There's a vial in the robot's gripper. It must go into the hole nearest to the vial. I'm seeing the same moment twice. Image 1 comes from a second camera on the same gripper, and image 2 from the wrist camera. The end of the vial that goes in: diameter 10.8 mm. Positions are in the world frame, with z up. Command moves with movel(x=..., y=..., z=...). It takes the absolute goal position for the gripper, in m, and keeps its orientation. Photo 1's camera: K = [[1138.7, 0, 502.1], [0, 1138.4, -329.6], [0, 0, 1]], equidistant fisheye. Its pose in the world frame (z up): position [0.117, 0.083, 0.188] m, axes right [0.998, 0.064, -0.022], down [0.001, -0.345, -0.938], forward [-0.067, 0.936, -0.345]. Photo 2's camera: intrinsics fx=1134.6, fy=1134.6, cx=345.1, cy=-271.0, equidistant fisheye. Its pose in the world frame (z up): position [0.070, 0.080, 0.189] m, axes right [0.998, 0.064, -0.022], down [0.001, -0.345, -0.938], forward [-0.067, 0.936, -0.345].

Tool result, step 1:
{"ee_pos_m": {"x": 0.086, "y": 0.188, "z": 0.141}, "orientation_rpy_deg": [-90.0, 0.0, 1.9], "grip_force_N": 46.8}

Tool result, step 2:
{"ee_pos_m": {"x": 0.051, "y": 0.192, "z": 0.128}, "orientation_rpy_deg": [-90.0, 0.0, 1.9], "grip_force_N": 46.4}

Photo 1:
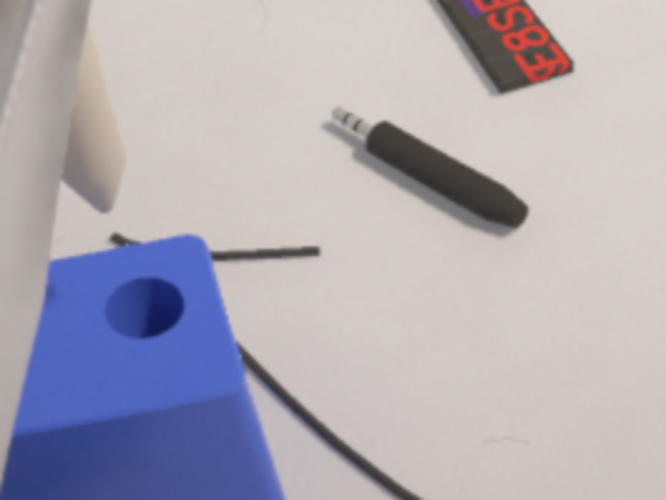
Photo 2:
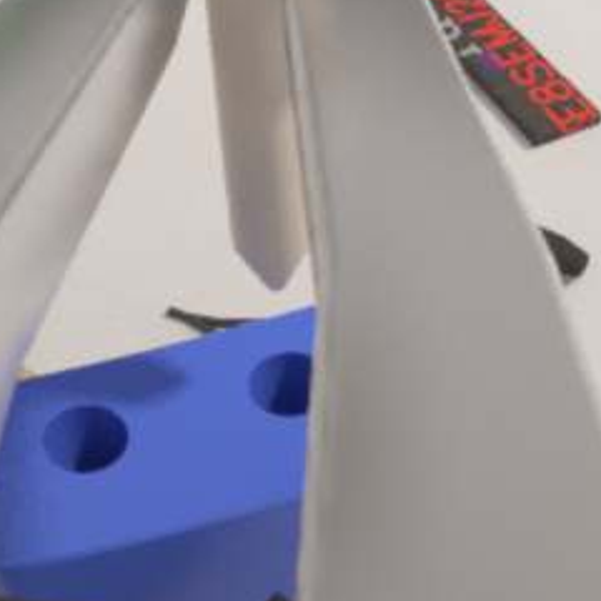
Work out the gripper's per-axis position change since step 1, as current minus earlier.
{"x": -0.035, "y": 0.004, "z": -0.013}
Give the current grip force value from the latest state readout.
46.4 N
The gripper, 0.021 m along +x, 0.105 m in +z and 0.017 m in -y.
movel(x=0.072, y=0.175, z=0.233)
